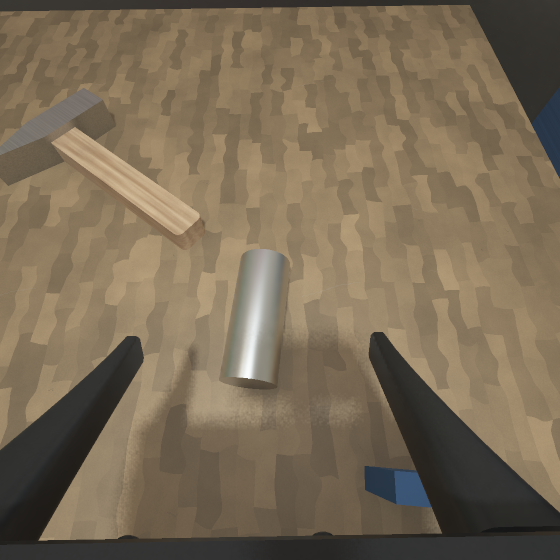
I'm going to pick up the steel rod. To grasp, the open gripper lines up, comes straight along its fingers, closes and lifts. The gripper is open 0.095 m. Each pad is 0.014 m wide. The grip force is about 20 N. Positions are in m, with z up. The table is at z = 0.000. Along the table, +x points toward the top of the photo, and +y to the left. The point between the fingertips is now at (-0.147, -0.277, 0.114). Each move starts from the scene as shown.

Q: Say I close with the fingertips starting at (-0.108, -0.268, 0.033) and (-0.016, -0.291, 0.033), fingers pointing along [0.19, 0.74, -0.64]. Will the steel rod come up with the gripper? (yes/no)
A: no

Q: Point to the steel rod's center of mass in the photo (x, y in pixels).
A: (257, 317)

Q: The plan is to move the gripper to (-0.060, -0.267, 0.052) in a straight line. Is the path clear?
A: Yes.
